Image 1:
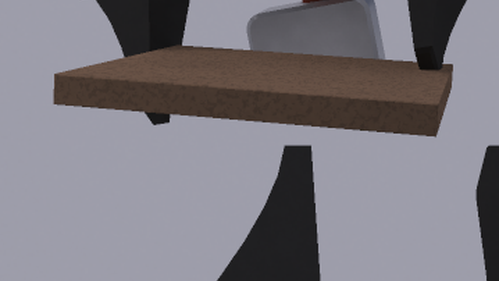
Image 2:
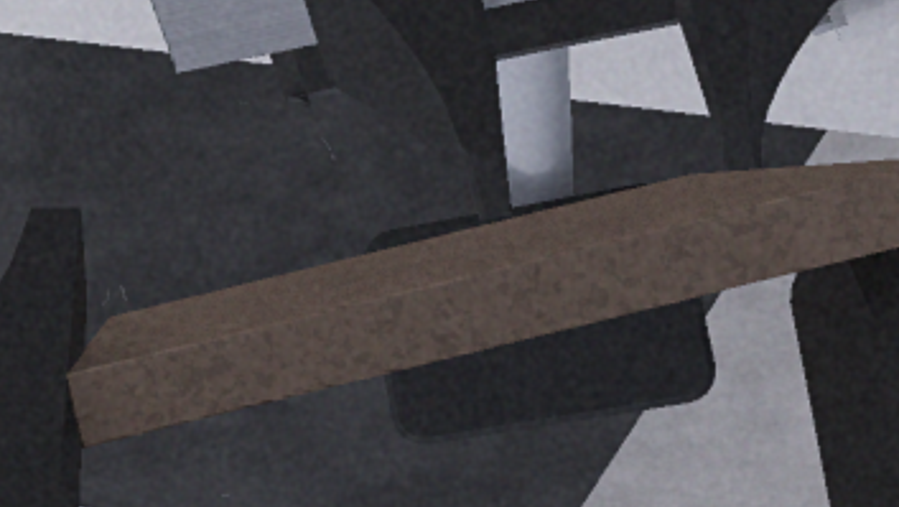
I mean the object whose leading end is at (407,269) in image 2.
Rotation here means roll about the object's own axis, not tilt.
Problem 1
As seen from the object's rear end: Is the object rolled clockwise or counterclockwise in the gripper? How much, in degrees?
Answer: Counterclockwise, 14°
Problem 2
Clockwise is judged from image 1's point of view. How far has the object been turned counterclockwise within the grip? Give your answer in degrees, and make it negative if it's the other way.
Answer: -14
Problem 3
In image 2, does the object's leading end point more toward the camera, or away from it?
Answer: Away
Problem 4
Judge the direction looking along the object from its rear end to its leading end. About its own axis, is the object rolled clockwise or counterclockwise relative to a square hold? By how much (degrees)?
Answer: Counterclockwise, 14°
